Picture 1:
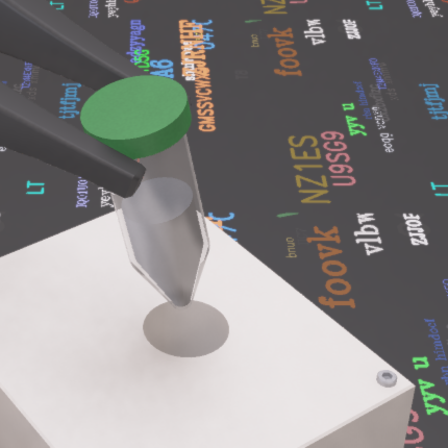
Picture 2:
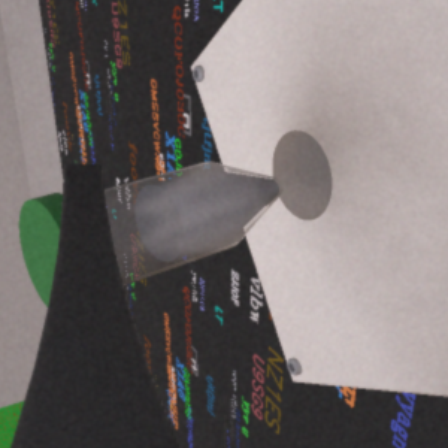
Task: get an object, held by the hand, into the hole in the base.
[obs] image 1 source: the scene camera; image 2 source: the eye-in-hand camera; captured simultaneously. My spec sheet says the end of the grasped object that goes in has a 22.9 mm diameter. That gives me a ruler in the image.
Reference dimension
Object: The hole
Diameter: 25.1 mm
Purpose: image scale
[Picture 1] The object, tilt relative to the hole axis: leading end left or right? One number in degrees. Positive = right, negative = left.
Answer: +12
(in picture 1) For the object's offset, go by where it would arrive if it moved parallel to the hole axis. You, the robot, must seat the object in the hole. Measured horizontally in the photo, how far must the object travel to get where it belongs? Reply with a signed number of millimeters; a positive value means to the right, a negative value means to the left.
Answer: +1 mm
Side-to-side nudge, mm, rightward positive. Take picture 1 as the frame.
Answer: 1 mm
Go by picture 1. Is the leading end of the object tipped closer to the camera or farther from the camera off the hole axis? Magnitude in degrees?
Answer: Farther, 4 degrees
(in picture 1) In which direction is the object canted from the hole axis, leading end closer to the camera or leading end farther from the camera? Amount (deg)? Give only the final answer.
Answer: Farther, 4 degrees
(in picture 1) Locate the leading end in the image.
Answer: [182, 302]
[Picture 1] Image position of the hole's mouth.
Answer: [186, 327]
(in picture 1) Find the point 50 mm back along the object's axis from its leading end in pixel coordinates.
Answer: [148, 167]
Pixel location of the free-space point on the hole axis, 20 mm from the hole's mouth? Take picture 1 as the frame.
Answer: [188, 274]
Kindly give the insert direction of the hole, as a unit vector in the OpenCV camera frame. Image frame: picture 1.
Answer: [0.02, 0.82, 0.57]
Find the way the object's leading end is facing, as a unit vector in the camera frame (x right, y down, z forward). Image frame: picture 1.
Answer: [0.23, 0.78, 0.59]
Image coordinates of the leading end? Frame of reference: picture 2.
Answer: [274, 187]
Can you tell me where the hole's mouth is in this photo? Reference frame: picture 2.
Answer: [299, 176]
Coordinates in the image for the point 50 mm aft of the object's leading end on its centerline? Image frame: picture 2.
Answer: [118, 235]
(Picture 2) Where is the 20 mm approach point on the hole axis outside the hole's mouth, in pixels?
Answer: [234, 192]
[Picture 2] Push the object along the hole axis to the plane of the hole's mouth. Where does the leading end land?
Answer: [302, 180]
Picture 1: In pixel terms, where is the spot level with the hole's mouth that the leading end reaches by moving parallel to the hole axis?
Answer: [181, 325]
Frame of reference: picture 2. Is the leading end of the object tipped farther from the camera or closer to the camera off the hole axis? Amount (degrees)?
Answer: Farther, 12 degrees
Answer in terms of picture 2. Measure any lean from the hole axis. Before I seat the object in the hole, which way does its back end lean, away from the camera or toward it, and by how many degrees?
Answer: Toward the camera, by 12 degrees.
